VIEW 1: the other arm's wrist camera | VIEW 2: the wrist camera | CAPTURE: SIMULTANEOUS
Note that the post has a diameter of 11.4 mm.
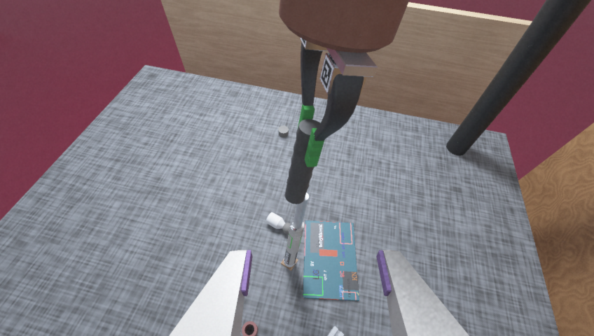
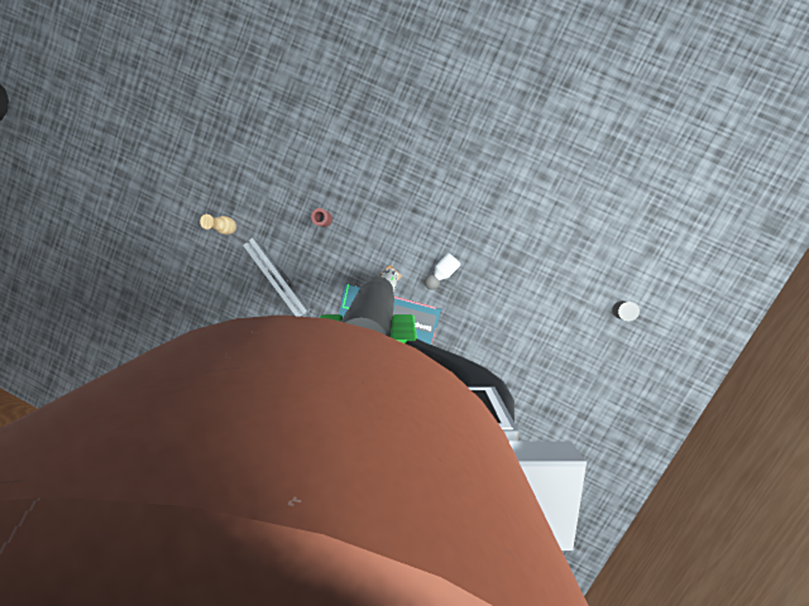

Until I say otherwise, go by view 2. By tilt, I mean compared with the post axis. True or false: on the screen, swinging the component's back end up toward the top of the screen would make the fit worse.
False

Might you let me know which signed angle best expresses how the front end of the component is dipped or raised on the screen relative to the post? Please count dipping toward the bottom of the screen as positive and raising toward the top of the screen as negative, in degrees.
-3°

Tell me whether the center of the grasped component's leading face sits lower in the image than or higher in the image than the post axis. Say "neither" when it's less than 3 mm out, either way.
higher

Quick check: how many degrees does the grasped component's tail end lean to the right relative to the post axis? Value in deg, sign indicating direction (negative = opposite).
1
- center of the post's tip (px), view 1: x=303, y=196
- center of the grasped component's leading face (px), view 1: x=294, y=195
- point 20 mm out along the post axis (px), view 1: x=305, y=184
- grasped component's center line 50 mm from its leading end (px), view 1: x=302, y=163
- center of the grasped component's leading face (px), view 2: x=377, y=292
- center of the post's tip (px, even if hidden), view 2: x=376, y=305
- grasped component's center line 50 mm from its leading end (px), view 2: x=371, y=313
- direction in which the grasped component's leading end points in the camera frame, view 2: [0.00, -0.24, 0.97]
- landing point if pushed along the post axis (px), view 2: x=377, y=292
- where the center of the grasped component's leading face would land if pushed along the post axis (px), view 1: x=294, y=196

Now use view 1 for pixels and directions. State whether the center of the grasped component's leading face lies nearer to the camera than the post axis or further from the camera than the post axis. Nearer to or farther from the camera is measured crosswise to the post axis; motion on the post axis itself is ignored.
nearer

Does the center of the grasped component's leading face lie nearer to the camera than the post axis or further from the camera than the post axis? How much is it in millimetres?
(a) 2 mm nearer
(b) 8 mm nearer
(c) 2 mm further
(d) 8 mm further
a
